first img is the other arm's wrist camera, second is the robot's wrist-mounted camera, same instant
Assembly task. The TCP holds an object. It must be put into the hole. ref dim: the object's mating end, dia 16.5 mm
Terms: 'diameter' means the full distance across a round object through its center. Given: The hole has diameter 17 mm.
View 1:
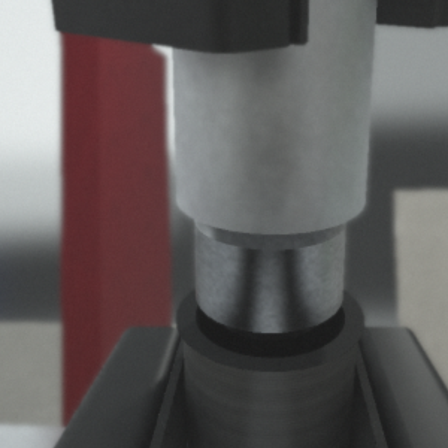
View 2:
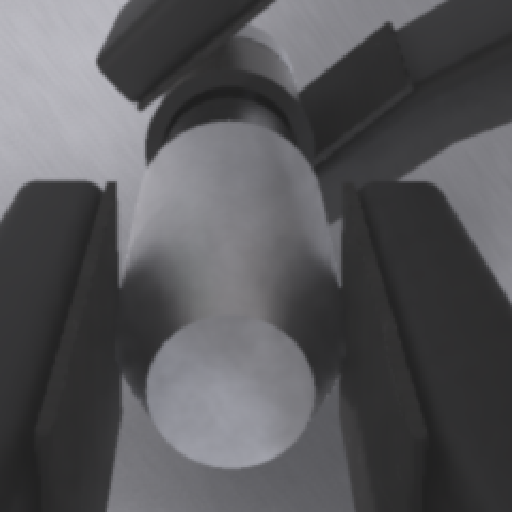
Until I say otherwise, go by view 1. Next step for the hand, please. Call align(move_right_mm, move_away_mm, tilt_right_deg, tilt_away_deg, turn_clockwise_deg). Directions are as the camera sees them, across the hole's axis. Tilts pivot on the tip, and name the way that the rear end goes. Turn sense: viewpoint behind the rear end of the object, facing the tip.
align(0.2, -0.1, 0, 0, 0)
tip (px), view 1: (268,311)
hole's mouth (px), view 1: (270,313)
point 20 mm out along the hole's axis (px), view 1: (272,144)
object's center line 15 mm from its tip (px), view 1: (270,187)
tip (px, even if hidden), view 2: (229,152)
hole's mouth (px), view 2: (229,150)
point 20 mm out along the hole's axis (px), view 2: (229,235)
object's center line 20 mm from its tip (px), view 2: (229,238)
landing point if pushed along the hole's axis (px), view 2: (229,152)
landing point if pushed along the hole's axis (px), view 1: (268,312)
